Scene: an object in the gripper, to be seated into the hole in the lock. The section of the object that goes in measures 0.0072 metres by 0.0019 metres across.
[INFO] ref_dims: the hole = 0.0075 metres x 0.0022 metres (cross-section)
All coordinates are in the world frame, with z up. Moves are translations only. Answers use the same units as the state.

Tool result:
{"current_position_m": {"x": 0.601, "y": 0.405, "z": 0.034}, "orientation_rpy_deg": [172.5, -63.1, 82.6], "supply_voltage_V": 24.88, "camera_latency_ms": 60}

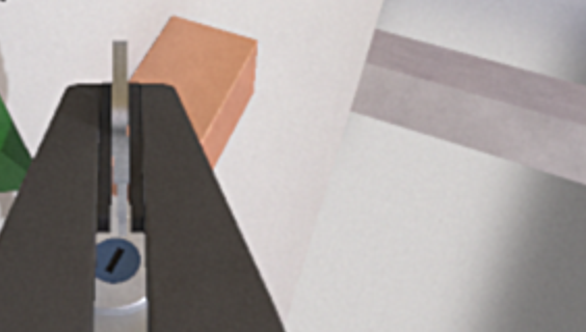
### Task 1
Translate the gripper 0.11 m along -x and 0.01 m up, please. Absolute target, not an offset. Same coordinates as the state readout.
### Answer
{"x": 0.491, "y": 0.405, "z": 0.044}
